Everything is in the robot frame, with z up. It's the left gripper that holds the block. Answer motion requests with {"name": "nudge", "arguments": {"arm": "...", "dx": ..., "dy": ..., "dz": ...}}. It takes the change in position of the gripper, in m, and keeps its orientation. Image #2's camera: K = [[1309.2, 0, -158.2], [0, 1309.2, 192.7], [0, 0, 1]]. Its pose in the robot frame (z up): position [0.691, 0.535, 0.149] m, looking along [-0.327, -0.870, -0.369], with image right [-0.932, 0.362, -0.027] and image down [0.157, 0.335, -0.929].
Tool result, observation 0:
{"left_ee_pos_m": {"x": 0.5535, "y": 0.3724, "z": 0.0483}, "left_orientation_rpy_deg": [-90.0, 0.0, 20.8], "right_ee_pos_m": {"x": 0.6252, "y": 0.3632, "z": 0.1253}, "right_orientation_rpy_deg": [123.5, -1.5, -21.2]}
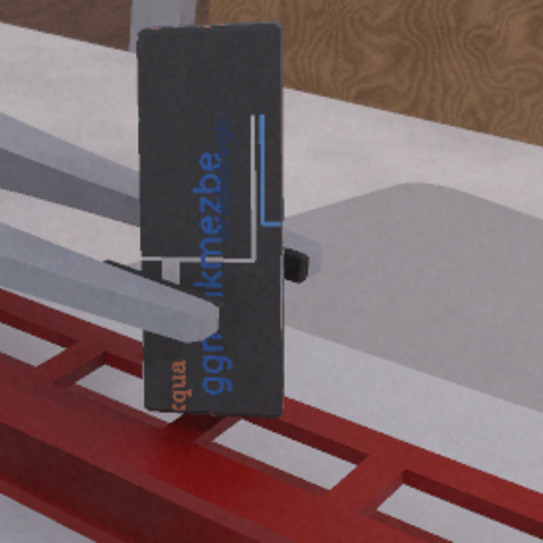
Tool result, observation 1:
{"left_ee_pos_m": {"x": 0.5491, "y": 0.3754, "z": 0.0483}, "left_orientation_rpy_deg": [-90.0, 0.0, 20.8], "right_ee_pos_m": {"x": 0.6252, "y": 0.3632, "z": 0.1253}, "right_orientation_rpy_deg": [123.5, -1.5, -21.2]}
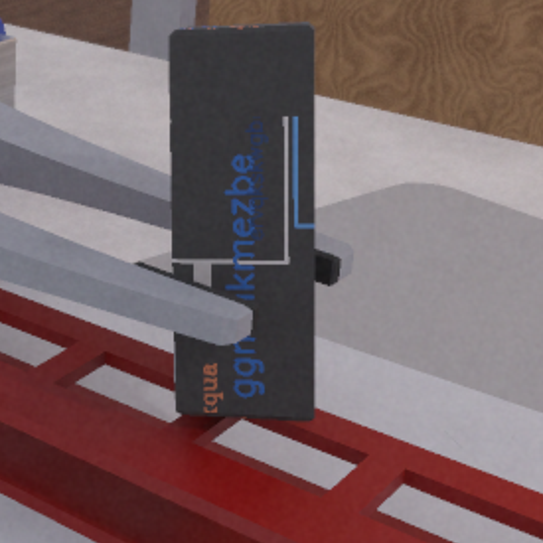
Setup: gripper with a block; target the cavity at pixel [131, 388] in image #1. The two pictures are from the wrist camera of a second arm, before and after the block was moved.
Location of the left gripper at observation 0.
{"x": 0.5535, "y": 0.3724, "z": 0.0483}
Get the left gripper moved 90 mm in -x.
{"name": "nudge", "arguments": {"arm": "left", "dx": -0.0900, "dy": 0.0000, "dz": 0.0000}}
